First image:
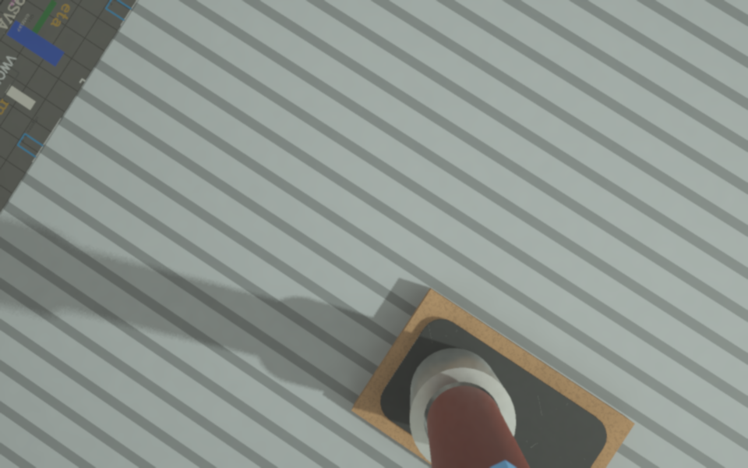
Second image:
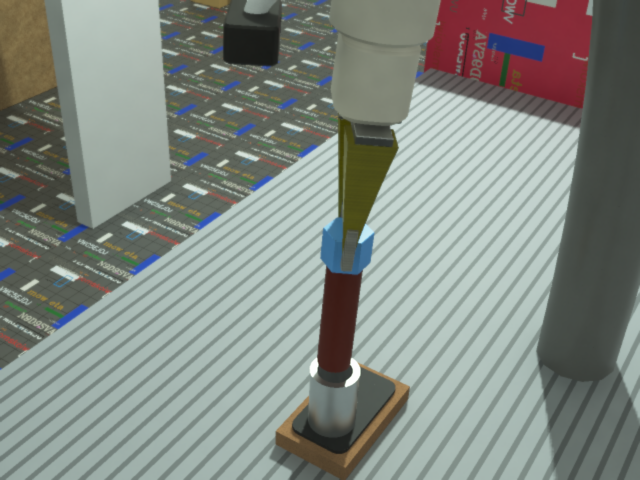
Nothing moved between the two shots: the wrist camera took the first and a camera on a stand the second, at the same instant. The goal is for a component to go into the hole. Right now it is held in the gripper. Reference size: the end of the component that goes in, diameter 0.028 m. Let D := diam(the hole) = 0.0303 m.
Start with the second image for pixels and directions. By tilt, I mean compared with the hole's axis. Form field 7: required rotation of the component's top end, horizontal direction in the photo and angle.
Left, 2.1°
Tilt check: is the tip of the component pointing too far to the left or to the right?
left
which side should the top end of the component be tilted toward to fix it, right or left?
left
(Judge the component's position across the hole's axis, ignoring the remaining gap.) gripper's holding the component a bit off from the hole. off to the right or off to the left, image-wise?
to the left
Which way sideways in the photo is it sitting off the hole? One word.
left
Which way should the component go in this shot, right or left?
It should go right.
